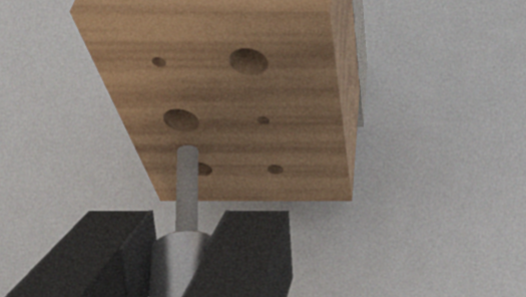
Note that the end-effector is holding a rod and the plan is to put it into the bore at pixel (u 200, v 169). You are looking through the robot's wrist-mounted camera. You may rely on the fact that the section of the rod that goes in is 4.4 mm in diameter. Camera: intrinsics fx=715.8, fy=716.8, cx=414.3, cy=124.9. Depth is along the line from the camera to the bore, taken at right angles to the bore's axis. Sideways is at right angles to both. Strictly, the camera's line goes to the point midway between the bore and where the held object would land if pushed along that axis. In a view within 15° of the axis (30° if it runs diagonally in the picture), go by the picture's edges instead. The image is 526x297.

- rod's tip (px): (187, 151)
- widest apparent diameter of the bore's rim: 24 px
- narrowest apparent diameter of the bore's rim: 13 px
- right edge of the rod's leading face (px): (198, 151)
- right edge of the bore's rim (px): (211, 171)
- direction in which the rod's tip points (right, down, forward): [-0.17, -0.80, 0.58]
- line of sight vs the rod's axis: 55°
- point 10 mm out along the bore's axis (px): (191, 205)
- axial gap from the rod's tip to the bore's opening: 0.1 cm
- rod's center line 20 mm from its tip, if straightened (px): (167, 228)
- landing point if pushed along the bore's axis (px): (188, 149)
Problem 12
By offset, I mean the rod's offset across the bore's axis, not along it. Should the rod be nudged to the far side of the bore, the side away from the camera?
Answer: Yes
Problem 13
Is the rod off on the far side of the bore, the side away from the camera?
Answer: No
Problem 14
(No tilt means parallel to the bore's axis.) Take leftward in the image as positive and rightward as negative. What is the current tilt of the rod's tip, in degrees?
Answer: 11°
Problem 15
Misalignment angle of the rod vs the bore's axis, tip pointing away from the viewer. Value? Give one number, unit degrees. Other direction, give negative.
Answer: 0
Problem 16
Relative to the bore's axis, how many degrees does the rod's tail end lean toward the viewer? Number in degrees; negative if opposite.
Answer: 0
